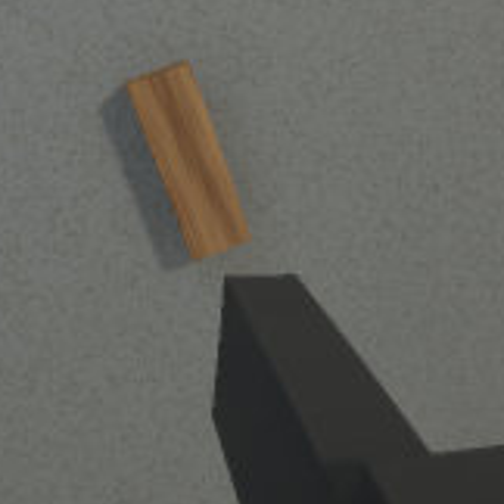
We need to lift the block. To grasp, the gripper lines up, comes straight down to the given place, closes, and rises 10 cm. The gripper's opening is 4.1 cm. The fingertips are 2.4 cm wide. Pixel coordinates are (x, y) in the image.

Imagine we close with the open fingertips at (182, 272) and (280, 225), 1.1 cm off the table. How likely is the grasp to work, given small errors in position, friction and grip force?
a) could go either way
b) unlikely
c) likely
c
